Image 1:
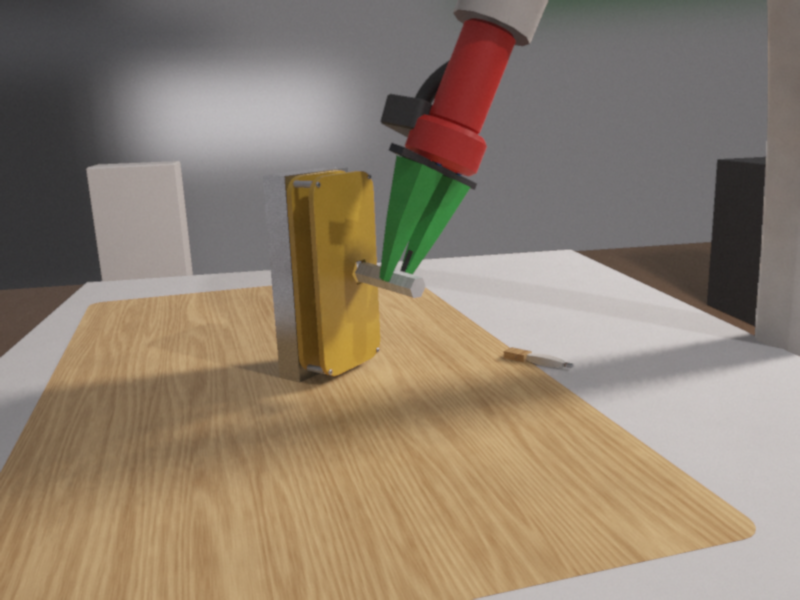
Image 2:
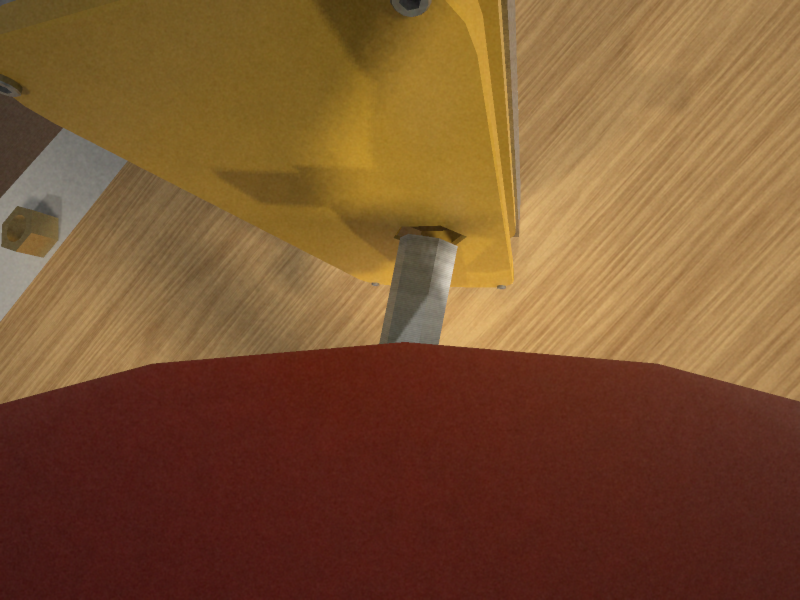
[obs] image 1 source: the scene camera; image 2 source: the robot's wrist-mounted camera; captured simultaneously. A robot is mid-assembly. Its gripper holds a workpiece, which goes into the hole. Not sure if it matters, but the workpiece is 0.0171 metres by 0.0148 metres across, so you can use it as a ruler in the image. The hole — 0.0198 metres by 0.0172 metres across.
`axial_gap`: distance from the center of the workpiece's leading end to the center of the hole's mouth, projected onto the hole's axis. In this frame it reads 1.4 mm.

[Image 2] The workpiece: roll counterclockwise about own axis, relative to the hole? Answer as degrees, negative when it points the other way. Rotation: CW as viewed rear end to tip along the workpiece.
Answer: -5
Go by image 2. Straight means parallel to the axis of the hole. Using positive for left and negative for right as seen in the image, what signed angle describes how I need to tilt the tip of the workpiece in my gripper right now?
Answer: 7°
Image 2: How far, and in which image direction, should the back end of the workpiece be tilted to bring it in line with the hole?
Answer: 7° to the right
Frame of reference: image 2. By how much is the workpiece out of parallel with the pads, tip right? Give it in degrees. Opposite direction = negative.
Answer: +11
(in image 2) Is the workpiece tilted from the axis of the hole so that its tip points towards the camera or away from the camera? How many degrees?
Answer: Towards, 7°
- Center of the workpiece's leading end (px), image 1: (362, 271)
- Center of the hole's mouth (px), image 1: (361, 271)
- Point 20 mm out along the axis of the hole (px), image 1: (381, 274)
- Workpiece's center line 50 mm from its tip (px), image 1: (408, 284)
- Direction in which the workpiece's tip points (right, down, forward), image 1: [-0.72, -0.23, 0.65]
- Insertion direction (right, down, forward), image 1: [-0.82, -0.12, 0.57]
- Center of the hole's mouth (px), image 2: (429, 237)
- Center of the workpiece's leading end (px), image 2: (428, 241)
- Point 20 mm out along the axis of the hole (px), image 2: (423, 305)
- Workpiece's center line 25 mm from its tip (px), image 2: (411, 327)
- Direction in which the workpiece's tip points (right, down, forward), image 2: [0.19, -0.98, 0.04]
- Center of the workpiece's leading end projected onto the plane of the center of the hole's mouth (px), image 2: (428, 237)
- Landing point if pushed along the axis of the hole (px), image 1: (361, 271)
